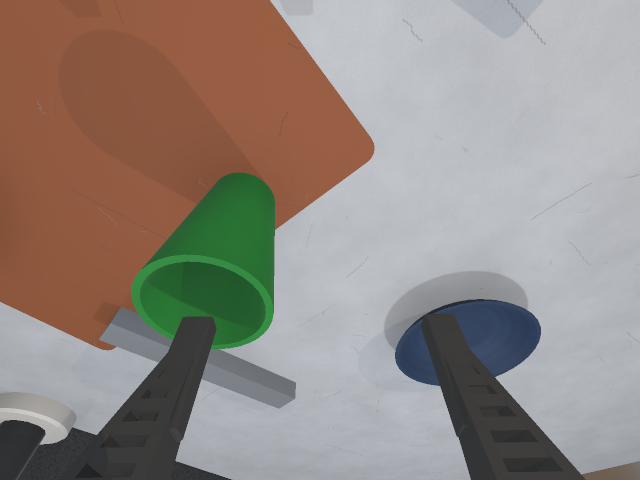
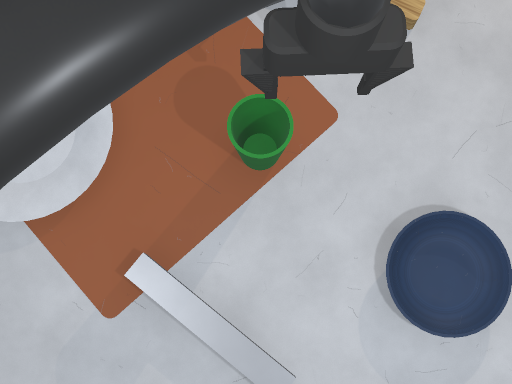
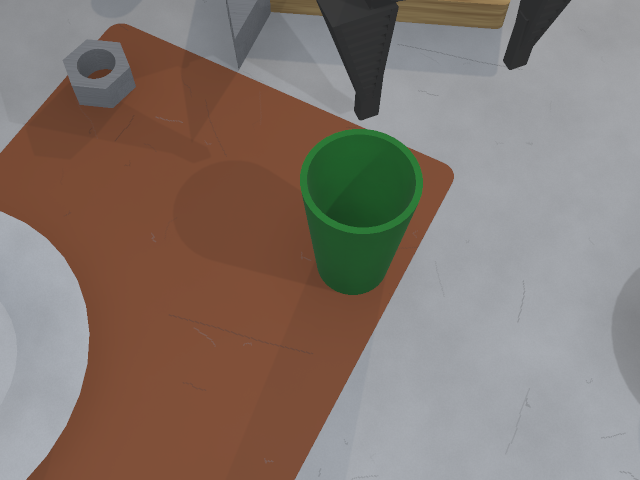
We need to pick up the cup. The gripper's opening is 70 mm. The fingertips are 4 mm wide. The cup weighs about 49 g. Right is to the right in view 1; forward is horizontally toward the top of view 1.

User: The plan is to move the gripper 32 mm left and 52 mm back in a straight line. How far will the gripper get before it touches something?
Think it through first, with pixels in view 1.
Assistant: Path of the gripper's tip: [318, 321] to [244, 399]
Height above the table: 118 mm to 118 mm
Nothing is in the way.
Answer: All the way
